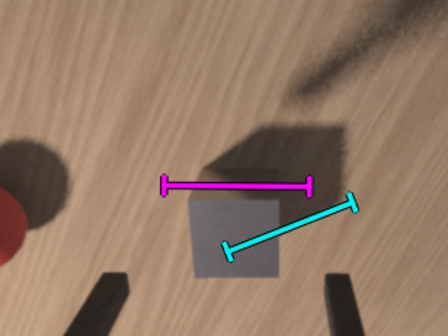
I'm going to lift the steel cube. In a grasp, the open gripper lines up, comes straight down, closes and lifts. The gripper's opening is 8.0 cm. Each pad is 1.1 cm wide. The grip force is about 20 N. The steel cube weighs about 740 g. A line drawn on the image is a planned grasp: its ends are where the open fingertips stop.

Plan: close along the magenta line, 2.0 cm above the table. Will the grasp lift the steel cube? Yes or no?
Yes
